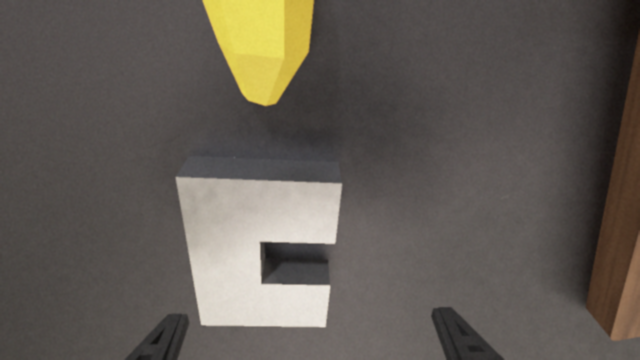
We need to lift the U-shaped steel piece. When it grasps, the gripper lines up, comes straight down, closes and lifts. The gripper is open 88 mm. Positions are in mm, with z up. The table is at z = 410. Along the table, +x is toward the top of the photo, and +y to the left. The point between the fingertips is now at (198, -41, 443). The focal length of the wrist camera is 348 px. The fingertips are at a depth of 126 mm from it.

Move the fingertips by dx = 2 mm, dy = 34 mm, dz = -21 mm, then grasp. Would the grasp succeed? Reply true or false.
true

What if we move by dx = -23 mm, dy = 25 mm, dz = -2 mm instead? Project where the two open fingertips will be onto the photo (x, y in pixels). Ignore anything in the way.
(137, 352) and (358, 345)

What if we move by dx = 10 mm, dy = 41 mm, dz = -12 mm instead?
(80, 275) and (318, 270)

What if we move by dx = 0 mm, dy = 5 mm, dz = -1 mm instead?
(175, 315) and (416, 309)
